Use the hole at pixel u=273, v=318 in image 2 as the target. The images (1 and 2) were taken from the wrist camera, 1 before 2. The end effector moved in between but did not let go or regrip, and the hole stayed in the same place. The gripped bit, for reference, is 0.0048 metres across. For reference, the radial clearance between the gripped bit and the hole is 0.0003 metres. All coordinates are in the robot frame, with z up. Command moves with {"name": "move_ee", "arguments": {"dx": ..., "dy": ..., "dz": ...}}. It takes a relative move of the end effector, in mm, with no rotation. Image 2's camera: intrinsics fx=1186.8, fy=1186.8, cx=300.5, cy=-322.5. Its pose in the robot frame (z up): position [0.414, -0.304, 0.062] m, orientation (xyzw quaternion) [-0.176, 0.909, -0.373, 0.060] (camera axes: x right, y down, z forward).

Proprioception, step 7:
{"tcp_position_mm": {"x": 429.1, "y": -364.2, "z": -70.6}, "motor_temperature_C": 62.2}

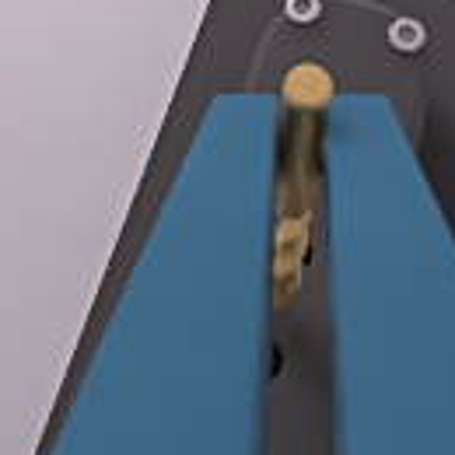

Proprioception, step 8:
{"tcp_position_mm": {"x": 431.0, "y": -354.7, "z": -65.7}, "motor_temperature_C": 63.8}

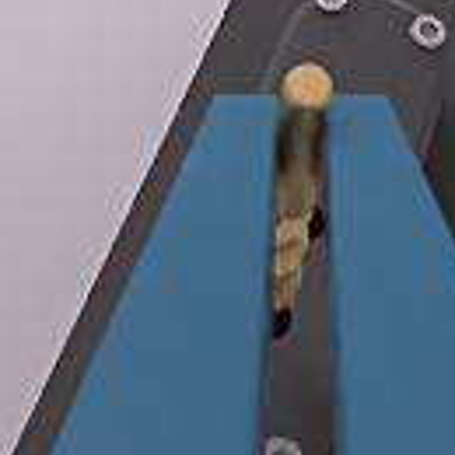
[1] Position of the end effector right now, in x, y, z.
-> {"x": 431.0, "y": -354.7, "z": -65.7}

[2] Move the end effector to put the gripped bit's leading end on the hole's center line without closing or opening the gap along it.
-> {"name": "move_ee", "arguments": {"dx": 0.7, "dy": 0.6, "dz": 0.0}}

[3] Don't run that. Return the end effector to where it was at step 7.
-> {"name": "move_ee", "arguments": {"dx": -1.9, "dy": -9.5, "dz": -4.9}}
